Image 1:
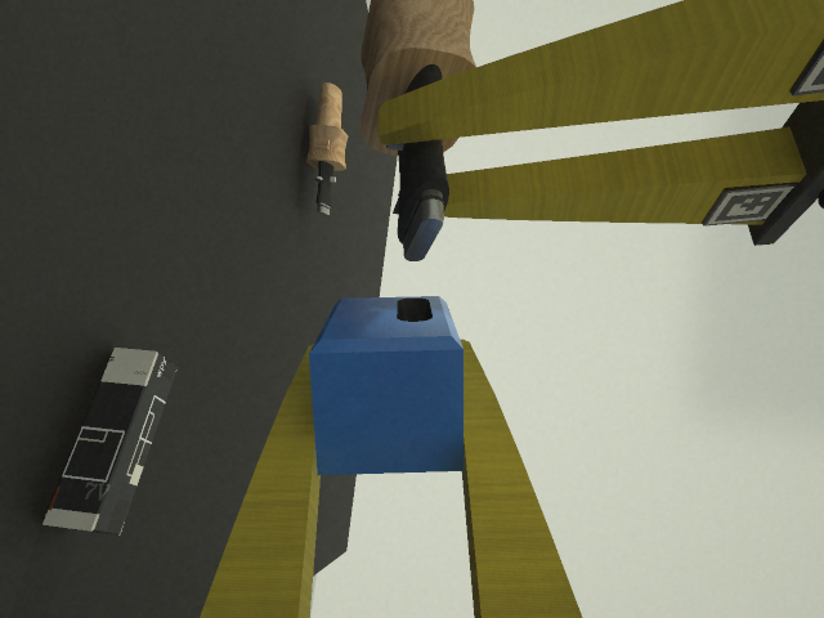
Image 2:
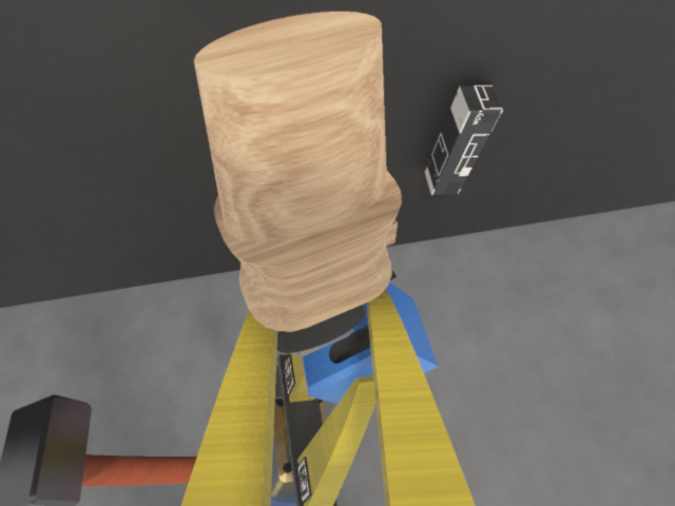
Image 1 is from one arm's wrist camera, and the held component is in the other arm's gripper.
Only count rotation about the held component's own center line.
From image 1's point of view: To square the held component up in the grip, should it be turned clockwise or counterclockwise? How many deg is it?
23° counterclockwise
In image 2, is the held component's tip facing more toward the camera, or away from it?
away
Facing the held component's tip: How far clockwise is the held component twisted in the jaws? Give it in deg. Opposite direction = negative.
23
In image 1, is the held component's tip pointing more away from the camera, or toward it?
toward
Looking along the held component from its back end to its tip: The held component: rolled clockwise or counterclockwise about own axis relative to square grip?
counterclockwise
